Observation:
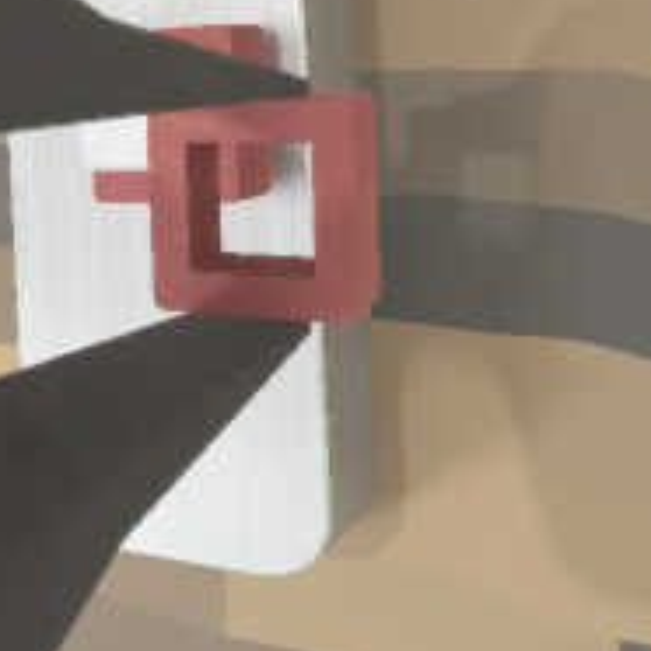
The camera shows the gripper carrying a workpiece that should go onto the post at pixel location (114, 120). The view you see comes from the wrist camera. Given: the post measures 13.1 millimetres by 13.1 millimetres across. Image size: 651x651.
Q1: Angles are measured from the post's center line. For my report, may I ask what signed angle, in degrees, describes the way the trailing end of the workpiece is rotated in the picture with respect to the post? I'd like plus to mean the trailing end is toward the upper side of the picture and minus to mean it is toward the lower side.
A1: -5°

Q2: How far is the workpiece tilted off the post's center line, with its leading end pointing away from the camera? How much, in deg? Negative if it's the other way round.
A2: 8

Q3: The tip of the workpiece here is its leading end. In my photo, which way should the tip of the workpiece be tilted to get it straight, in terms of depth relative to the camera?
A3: Toward the camera

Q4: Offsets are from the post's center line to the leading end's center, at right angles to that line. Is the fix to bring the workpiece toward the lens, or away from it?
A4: Away from the lens, 24.9 mm.

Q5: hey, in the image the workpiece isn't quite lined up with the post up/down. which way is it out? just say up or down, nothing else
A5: down

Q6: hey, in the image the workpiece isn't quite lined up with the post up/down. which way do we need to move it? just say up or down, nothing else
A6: up
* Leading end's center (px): [277, 192]
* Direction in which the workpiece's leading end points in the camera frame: [0.35, -0.07, 0.93]
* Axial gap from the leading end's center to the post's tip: 3.9 mm
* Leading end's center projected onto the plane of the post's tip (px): [292, 189]
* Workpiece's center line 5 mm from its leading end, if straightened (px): [257, 198]
